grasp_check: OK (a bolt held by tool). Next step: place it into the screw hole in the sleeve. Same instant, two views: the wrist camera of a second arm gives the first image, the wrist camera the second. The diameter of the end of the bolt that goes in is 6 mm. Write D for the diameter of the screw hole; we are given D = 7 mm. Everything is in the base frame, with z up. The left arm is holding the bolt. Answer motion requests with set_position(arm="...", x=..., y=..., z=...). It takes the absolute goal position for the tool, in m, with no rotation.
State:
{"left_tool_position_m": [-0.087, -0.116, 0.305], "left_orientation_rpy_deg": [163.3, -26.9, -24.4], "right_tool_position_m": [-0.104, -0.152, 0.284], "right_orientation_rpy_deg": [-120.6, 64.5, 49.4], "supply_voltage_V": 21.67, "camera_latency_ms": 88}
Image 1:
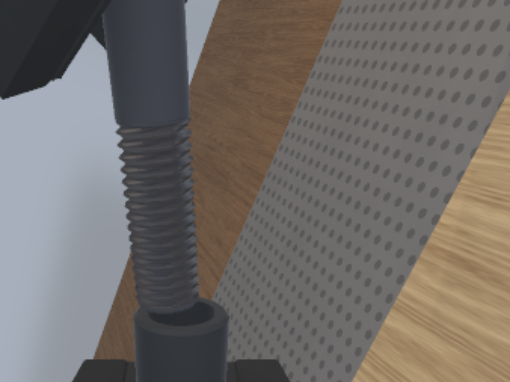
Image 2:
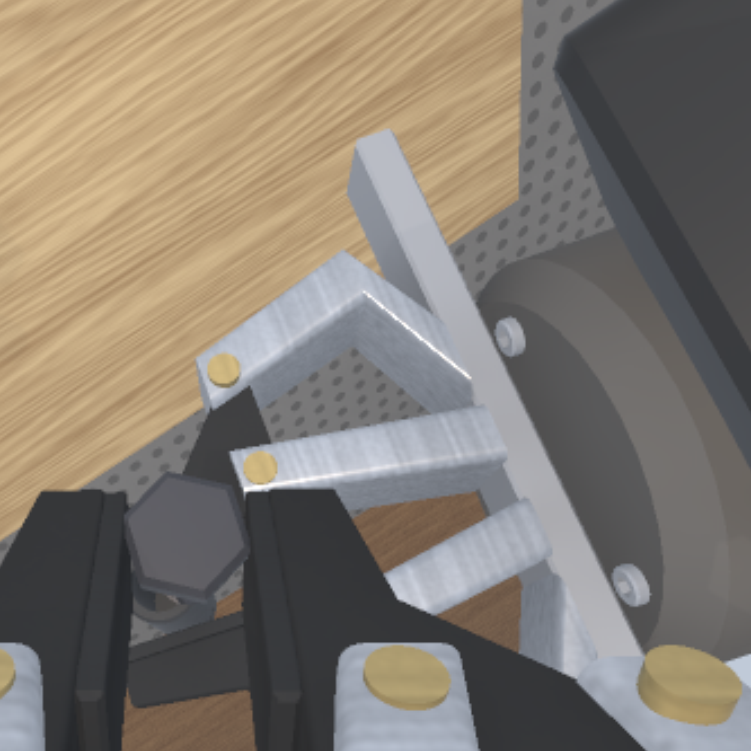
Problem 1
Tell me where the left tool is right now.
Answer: [-0.087, -0.116, 0.305]
